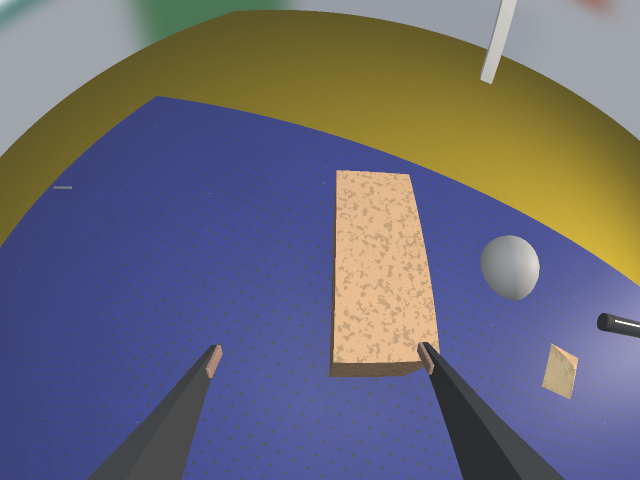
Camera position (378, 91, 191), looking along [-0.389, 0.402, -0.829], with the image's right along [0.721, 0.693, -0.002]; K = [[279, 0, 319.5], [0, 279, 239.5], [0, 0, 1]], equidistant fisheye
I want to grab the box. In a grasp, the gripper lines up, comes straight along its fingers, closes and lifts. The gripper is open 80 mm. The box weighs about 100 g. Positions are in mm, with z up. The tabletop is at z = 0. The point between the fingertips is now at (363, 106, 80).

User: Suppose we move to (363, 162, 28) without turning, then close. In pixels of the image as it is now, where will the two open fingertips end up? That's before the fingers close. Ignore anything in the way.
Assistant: (316, 305) and (438, 299)

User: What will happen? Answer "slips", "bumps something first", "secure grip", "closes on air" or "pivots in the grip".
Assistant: secure grip

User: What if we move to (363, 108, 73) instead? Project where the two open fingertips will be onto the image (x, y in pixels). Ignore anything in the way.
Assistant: (230, 350) and (414, 346)

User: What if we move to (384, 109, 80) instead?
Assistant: (260, 382) and (457, 370)

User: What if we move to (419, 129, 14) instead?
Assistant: (346, 407) and (466, 391)

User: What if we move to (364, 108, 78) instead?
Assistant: (227, 348) and (418, 345)
